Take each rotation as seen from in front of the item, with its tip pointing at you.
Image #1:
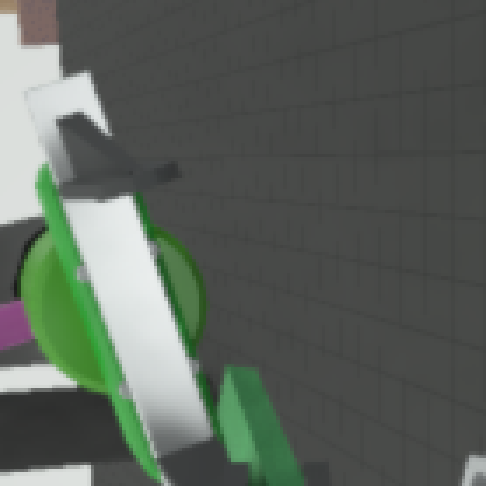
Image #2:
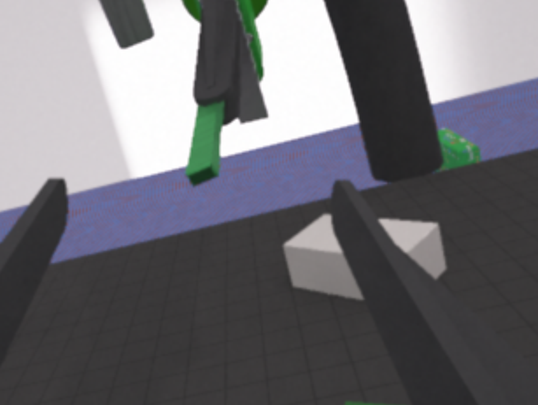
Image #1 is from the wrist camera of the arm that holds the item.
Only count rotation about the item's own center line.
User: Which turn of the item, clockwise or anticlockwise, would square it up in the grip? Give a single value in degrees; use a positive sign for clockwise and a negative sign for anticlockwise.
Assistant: +10

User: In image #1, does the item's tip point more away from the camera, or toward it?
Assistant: Away
